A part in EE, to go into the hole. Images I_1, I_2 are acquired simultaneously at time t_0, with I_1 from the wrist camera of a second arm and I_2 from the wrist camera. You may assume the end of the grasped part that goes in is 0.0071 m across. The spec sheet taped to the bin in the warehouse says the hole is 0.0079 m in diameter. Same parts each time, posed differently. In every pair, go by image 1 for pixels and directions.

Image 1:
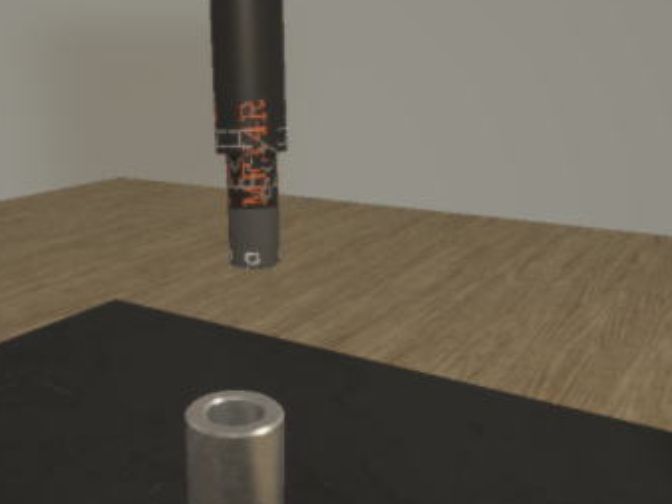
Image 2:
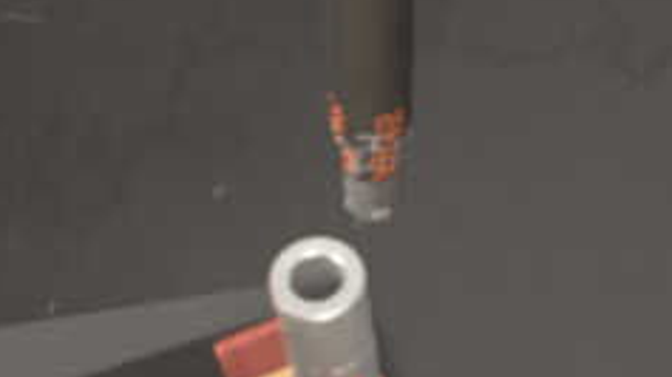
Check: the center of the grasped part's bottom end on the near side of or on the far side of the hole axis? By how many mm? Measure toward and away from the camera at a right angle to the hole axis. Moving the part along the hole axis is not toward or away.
far side, 8.7 mm

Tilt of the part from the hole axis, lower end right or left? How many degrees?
right, 1°

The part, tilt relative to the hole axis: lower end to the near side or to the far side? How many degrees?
near side, 4°

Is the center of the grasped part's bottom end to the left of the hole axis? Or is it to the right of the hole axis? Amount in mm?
right, 3.1 mm
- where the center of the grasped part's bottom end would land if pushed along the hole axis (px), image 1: [256, 383]

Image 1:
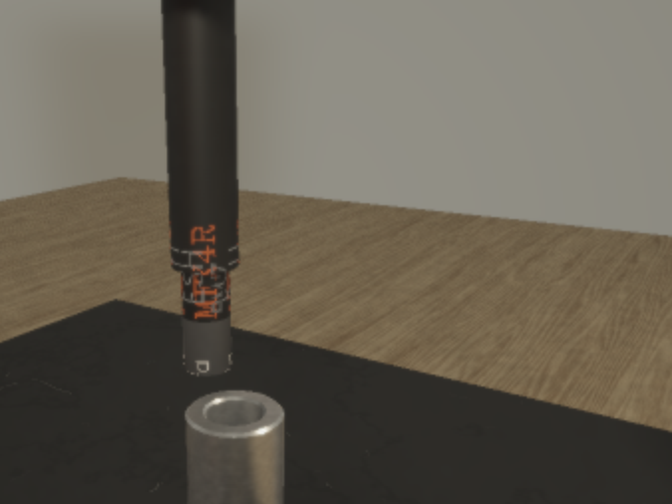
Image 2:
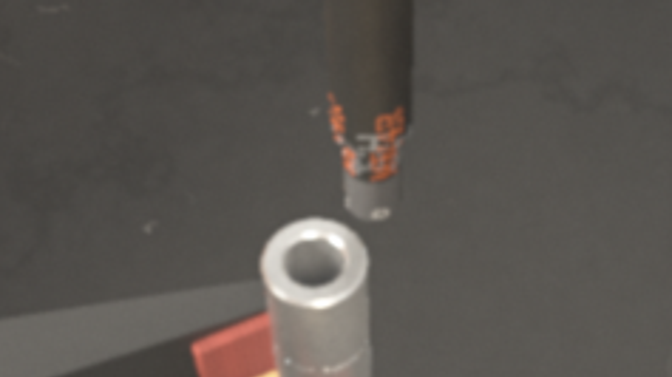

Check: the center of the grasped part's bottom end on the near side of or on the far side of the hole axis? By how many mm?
far side, 10.2 mm

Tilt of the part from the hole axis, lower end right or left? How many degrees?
0°

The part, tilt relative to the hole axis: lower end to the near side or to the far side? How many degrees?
0°

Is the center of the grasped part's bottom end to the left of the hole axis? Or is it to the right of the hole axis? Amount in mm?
left, 3.7 mm
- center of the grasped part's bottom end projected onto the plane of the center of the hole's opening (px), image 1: [208, 379]

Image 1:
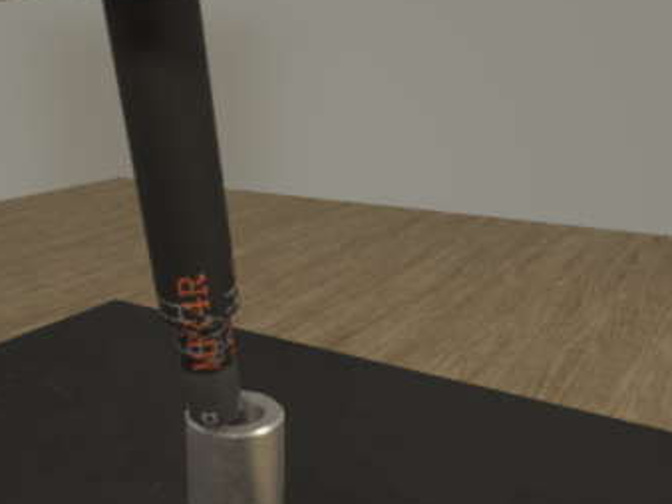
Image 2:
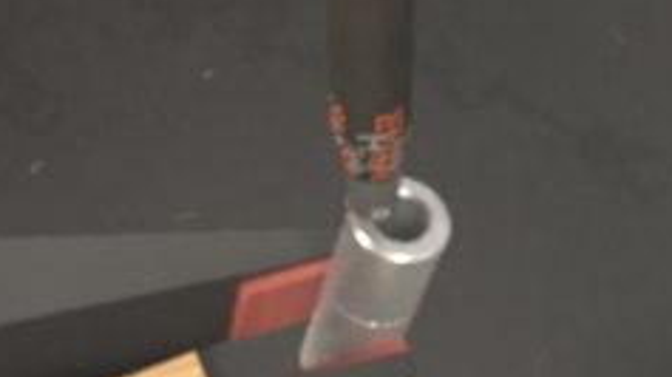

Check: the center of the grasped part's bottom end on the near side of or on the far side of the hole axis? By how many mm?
near side, 3.3 mm

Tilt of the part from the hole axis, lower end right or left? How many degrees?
right, 6°

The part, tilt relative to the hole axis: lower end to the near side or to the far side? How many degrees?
far side, 11°

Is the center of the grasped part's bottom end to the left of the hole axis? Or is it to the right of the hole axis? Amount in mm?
left, 2.5 mm
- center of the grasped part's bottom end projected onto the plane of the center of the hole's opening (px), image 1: [215, 422]

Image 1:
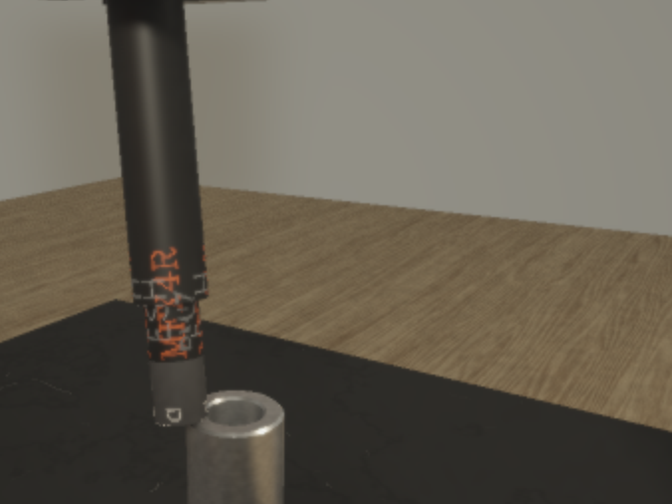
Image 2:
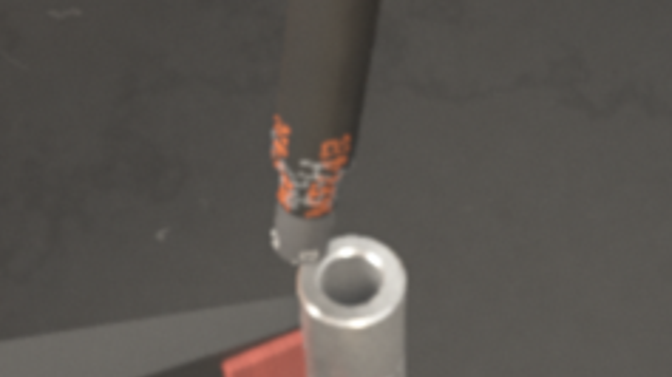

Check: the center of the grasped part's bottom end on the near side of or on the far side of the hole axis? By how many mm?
near side, 3.4 mm

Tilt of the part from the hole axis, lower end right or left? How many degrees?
right, 3°

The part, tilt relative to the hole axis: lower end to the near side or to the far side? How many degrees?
near side, 11°

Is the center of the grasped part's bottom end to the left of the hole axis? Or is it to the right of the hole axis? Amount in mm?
left, 7.0 mm
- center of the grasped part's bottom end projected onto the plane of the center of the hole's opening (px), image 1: [181, 424]

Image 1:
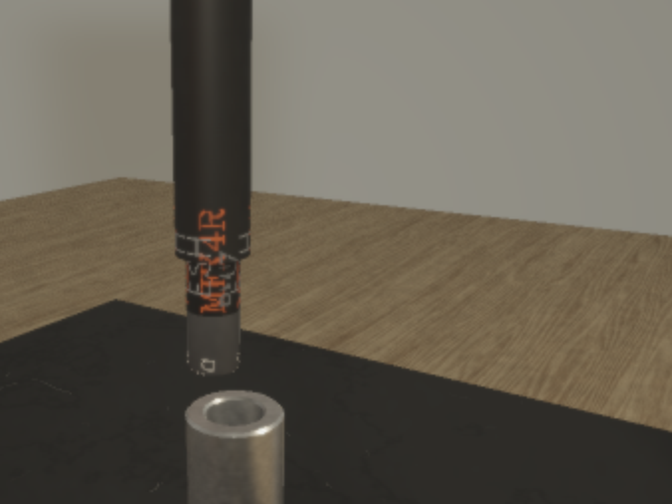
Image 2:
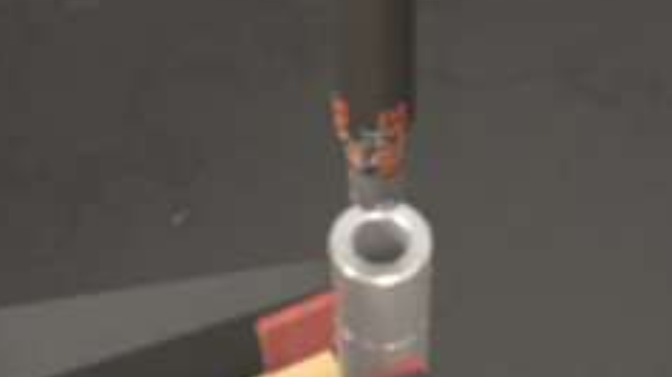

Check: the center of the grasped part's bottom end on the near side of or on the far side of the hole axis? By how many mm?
far side, 0.9 mm

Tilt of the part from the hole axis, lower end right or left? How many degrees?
left, 1°

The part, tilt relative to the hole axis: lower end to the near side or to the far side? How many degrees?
far side, 1°

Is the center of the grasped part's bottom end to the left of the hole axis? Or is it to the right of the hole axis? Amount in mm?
left, 2.7 mm
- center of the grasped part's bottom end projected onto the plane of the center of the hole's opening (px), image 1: [214, 407]
